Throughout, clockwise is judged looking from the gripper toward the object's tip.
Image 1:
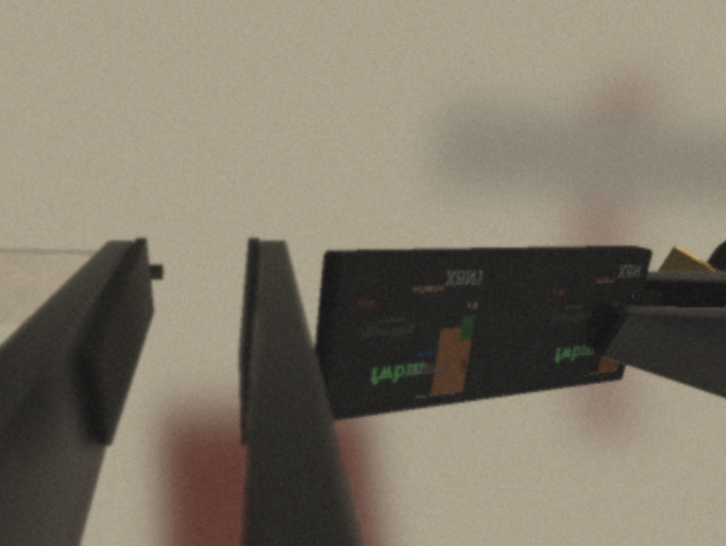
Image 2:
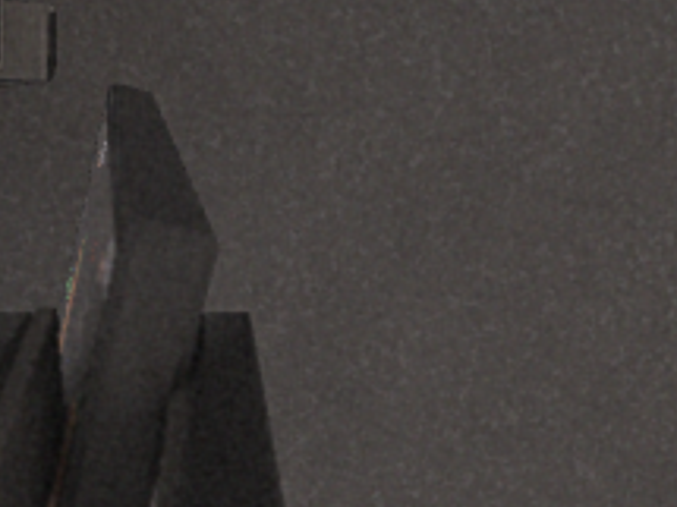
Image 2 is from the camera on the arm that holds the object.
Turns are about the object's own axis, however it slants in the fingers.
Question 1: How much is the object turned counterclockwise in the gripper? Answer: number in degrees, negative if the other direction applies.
-15.4
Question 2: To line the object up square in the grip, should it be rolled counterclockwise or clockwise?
Counterclockwise
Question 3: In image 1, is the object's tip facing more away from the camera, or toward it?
Toward
